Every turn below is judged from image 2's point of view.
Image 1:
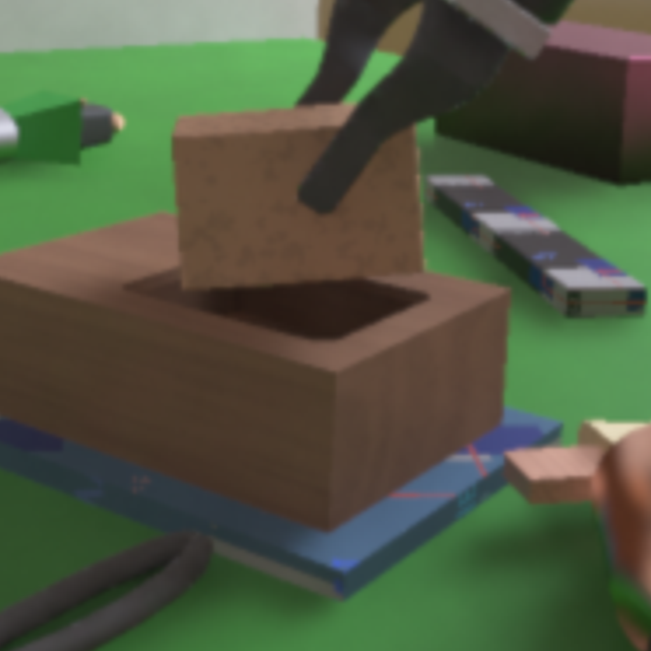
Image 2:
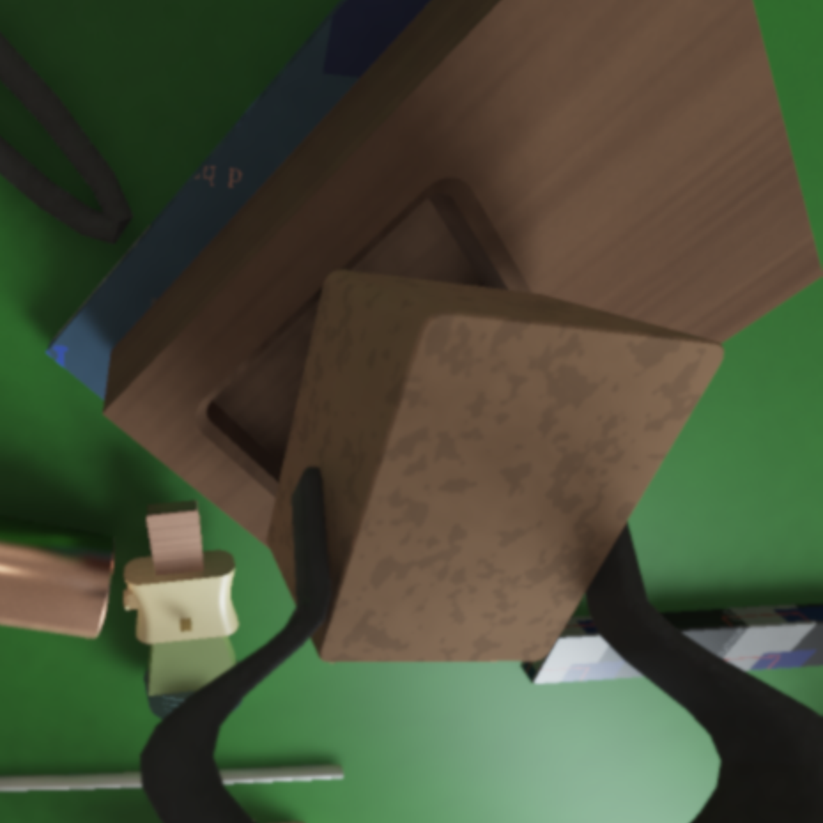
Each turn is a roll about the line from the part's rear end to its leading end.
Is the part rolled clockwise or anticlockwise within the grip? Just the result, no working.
Clockwise

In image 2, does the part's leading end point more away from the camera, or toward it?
Away

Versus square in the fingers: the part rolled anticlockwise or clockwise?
Clockwise
